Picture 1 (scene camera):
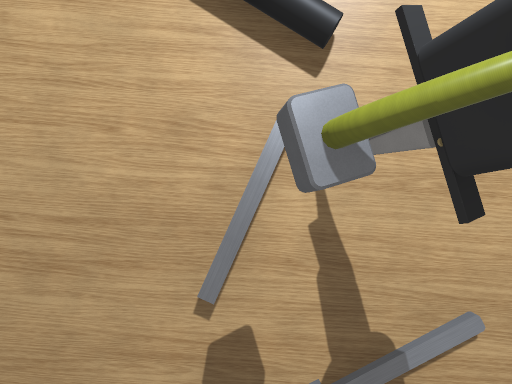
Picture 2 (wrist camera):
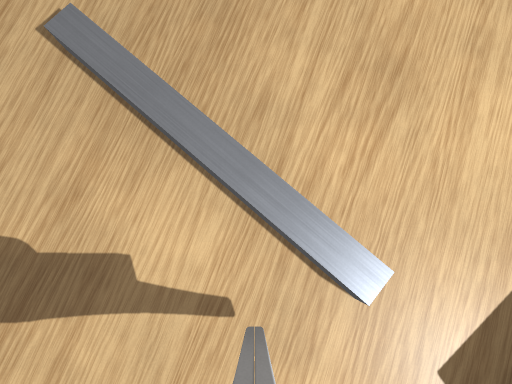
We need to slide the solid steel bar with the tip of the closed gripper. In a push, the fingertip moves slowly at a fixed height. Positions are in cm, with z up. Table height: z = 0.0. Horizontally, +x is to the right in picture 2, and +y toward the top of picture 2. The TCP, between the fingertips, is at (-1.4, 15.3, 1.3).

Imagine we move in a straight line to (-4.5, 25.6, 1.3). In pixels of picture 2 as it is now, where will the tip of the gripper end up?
(187, 96)

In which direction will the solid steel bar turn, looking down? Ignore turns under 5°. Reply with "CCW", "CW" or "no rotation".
no rotation

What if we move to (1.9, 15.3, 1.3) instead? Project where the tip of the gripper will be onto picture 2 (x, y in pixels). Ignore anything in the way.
(334, 332)

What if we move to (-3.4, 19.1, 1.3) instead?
(207, 236)

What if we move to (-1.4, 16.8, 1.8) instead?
(254, 295)

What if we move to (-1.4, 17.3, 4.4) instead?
(254, 292)

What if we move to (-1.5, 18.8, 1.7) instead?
(252, 243)
